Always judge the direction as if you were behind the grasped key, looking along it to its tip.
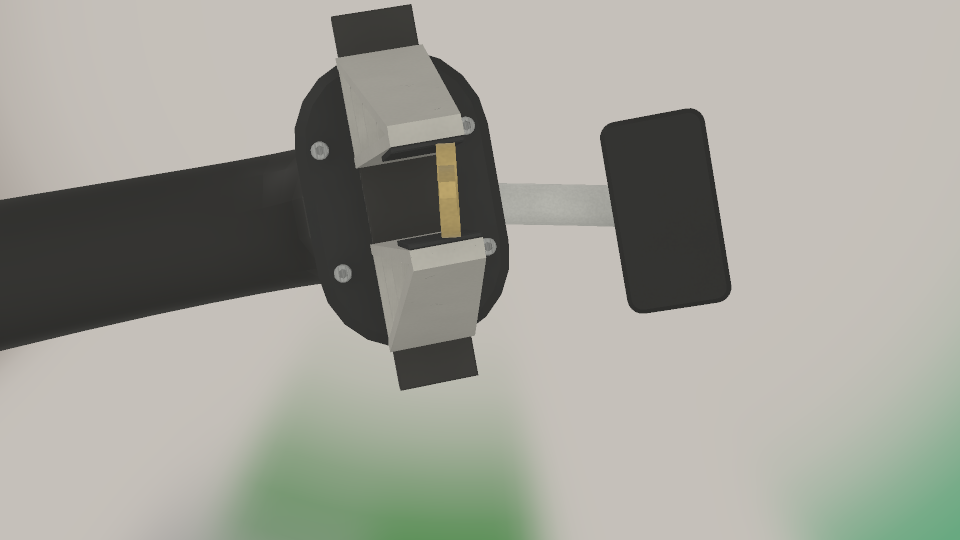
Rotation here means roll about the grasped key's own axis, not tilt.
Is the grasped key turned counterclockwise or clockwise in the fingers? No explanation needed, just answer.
Counterclockwise
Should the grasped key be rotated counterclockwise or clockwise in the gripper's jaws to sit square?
Clockwise
